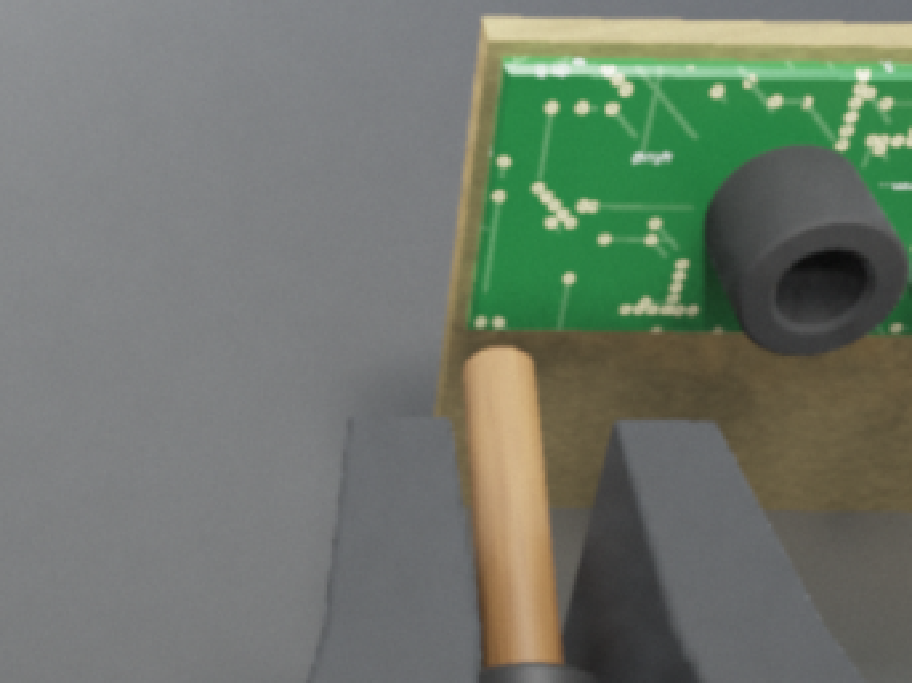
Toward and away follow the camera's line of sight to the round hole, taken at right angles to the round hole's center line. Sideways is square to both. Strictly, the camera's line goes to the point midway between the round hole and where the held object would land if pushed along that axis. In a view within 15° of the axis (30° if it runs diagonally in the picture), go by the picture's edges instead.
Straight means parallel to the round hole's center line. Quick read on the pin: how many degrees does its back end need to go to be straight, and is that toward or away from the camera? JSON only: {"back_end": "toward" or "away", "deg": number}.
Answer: {"back_end": "toward", "deg": 14}
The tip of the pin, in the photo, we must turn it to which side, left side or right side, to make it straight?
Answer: left
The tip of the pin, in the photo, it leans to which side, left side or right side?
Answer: right
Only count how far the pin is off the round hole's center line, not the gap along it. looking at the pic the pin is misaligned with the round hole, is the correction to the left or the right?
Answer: to the right
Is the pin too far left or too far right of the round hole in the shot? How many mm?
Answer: Left, 25.6 mm
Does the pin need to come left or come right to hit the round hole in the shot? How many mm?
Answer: Right, 25.6 mm
